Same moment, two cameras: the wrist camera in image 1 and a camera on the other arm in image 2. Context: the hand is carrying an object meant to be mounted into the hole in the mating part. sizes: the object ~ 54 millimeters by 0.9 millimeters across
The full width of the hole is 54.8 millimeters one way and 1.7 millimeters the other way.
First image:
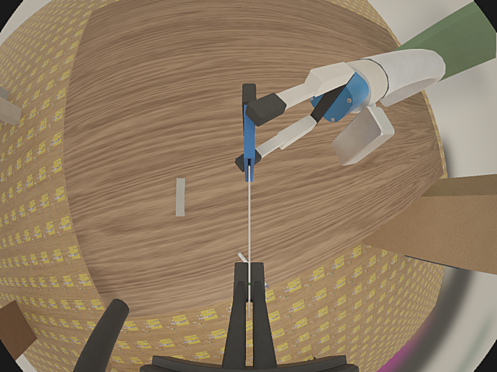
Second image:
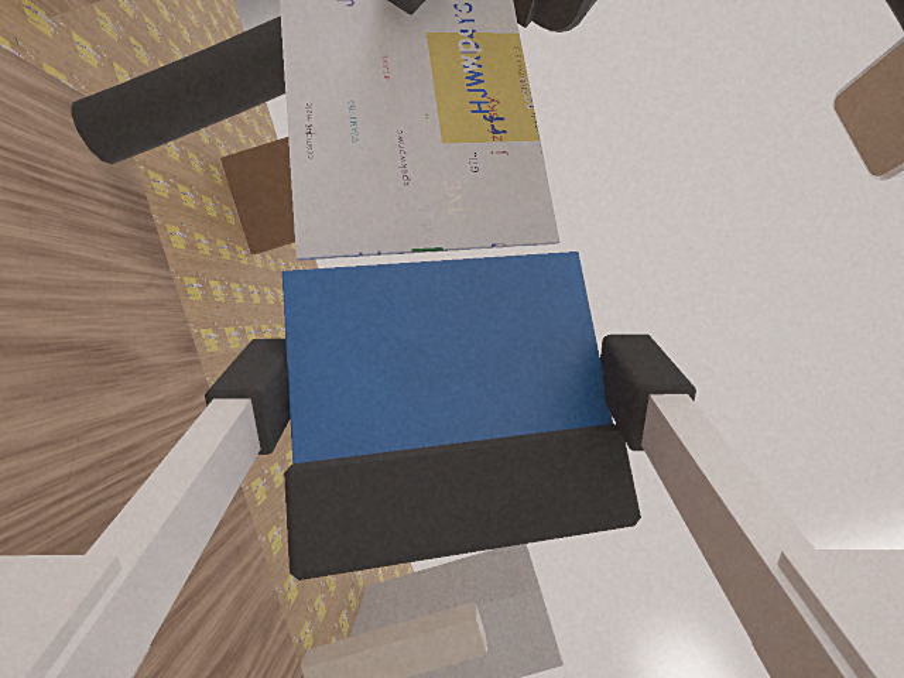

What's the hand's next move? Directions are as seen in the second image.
It's lined up and straight, so push it straight in.
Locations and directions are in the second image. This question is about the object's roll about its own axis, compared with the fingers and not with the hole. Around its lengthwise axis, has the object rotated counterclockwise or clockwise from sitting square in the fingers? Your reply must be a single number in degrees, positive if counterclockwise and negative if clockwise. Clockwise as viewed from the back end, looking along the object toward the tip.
0
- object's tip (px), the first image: (249,177)
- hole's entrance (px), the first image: (249,172)
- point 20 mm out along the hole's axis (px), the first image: (249,201)
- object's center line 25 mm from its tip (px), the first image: (249,213)
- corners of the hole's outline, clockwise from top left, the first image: (247,159), (250,159), (250,181), (248,181)
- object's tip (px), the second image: (433,251)
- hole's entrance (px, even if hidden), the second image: (435,266)
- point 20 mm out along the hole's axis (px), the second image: (424,178)
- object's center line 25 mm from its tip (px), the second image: (419,143)
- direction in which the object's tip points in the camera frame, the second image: [0.13, 0.96, -0.24]
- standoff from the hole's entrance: 3.3 mm
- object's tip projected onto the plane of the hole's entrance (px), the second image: (435,266)
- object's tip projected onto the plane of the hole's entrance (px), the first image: (249,172)
